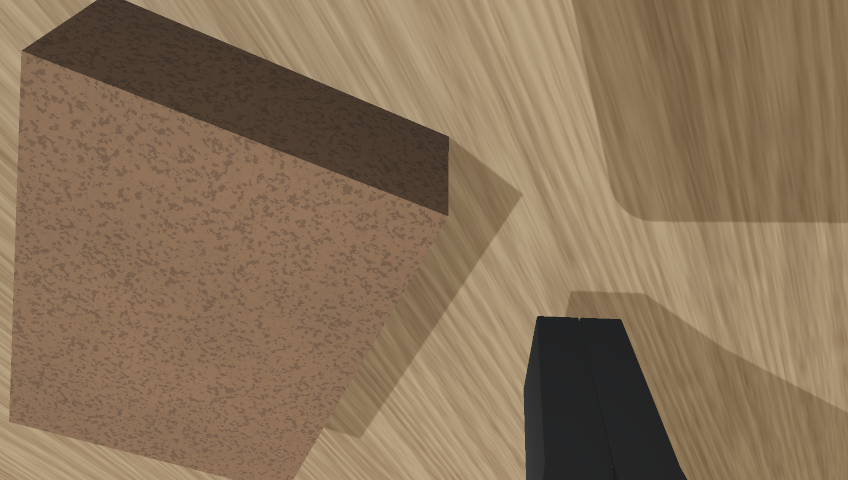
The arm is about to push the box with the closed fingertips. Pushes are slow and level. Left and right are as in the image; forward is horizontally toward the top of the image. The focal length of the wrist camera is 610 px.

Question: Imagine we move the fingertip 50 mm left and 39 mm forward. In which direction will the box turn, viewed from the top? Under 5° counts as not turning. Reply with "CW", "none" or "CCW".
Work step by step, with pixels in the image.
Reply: The push goes from [569, 356] to [269, 175].
In the image, it goes mostly left.
The center of mass is at [213, 289]. Projected to the push's height, it's at [205, 305].
The push's line passes above the center of mass.
Pushing left, above the center of mass, turns it counterclockwise.
Answer: CCW

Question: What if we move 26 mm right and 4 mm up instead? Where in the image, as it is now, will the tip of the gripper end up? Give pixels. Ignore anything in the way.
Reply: [718, 377]

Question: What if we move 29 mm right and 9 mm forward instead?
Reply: [742, 325]
